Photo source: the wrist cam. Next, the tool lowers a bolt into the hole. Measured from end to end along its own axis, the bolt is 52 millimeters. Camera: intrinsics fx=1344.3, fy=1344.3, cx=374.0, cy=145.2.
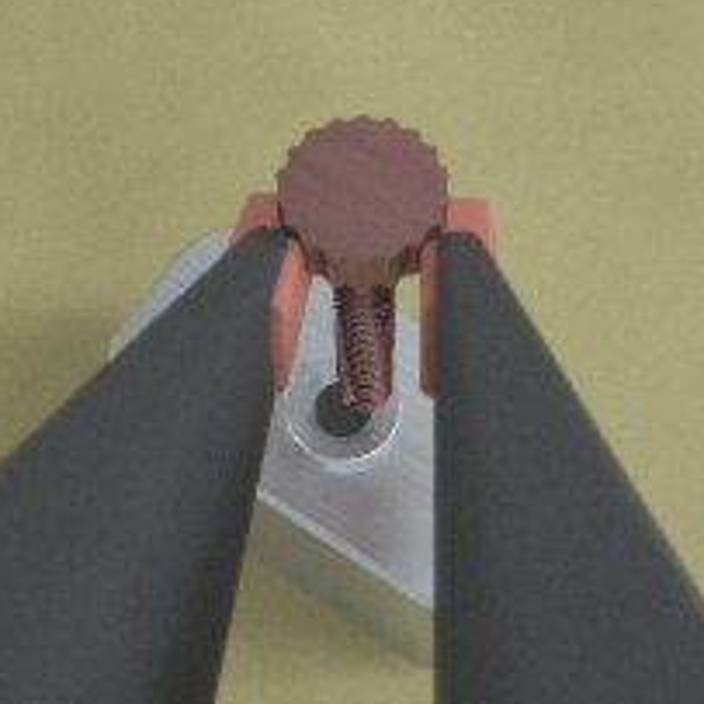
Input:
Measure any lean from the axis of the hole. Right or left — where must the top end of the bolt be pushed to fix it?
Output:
It must be pushed to the right.

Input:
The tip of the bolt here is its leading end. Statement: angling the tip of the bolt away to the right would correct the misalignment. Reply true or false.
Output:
false

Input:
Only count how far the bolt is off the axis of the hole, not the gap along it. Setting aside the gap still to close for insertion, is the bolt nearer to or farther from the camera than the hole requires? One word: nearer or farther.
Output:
farther

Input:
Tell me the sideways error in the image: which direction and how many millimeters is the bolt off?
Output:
Right, 3.1 mm

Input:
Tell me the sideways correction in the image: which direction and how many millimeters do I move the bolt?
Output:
Left, 3.1 mm

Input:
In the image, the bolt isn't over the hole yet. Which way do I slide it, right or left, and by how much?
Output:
Left, 3.1 mm

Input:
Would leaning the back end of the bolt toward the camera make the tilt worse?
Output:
No
